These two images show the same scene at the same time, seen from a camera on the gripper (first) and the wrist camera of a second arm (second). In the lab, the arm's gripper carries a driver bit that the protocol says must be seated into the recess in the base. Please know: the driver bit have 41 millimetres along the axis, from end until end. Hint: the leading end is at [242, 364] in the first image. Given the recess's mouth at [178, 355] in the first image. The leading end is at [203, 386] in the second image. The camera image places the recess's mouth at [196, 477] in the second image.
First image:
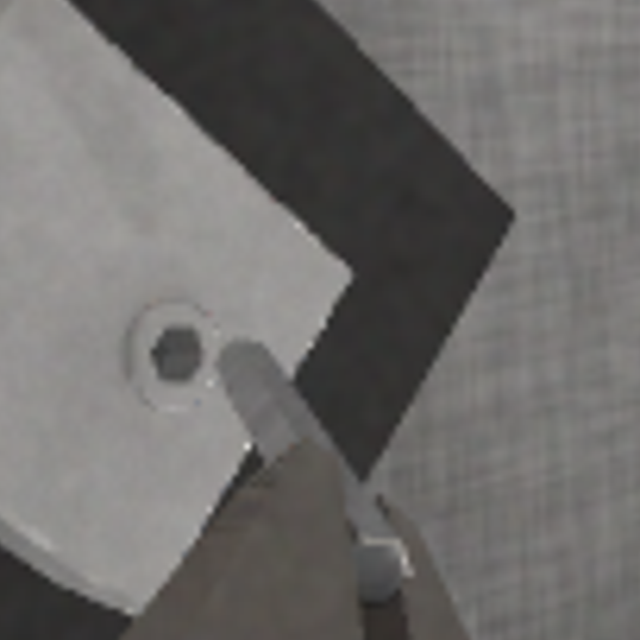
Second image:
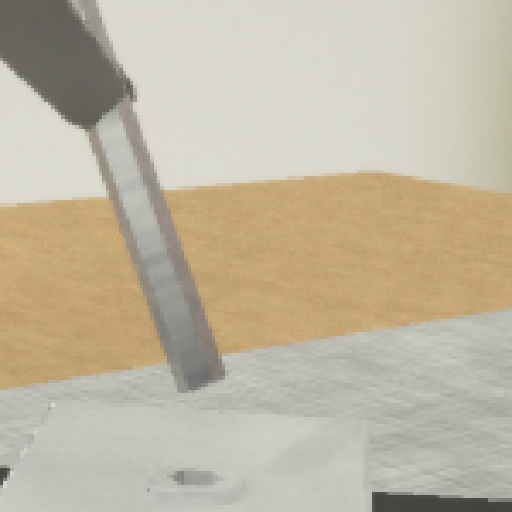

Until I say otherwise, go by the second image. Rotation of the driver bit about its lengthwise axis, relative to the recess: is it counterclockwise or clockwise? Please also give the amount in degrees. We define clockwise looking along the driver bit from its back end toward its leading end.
Can't tell exactly from this view: probably between 13° clockwise and 16° counterclockwise. A closer look or another angle would help.
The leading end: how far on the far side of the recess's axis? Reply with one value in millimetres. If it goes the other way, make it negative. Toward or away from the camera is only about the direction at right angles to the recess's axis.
-0.1
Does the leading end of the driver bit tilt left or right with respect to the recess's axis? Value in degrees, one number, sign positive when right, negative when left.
23
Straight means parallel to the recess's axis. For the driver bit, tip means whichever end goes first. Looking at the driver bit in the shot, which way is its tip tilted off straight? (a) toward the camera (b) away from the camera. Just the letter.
a
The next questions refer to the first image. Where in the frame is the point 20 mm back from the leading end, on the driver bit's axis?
[297, 451]
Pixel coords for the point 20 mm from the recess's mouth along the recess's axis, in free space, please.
[311, 377]
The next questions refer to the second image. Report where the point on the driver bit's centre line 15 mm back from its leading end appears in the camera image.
[154, 247]
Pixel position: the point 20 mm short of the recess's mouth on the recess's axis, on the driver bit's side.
[207, 289]
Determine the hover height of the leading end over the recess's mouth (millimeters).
10.0
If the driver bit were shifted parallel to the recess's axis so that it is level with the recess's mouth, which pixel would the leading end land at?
[198, 478]
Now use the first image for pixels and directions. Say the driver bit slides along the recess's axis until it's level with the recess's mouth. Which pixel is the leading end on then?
[179, 354]
